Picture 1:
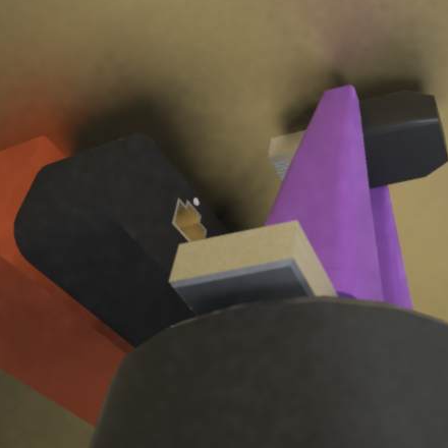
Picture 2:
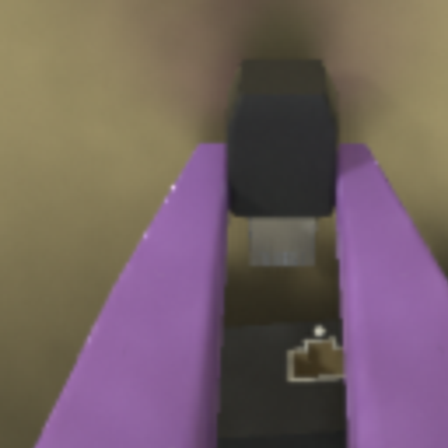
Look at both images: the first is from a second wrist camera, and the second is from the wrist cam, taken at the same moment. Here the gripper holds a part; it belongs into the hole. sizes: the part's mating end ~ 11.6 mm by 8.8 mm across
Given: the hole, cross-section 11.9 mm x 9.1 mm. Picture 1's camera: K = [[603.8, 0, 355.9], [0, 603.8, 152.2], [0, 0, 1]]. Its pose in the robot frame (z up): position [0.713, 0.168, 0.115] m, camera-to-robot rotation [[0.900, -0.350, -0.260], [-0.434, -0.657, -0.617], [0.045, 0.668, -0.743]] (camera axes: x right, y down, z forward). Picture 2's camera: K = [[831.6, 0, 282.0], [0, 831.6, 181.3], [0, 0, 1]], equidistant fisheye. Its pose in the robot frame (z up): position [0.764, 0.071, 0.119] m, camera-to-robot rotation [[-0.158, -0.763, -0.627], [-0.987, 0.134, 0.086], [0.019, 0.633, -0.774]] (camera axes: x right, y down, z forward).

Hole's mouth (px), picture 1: (190, 227)
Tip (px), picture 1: (278, 165)
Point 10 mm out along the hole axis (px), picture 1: (226, 215)
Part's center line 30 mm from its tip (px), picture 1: (400, 137)
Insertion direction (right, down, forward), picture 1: [-0.93, 0.30, 0.21]
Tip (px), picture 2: (282, 254)
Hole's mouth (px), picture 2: (321, 363)
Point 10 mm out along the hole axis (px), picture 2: (319, 331)
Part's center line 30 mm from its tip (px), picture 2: (282, 125)
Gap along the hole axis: 26.5 mm
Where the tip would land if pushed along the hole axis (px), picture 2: (292, 345)
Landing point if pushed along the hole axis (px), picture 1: (181, 196)
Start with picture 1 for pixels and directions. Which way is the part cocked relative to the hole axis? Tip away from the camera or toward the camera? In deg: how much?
Toward, 1.1°
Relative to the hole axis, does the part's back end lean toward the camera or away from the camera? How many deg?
Away, 1.1°
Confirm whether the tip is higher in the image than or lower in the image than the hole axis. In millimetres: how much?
Higher, 7.9 mm
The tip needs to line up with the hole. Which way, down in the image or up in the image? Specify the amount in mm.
Down, 7.9 mm
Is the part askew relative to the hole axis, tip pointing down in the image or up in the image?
Up
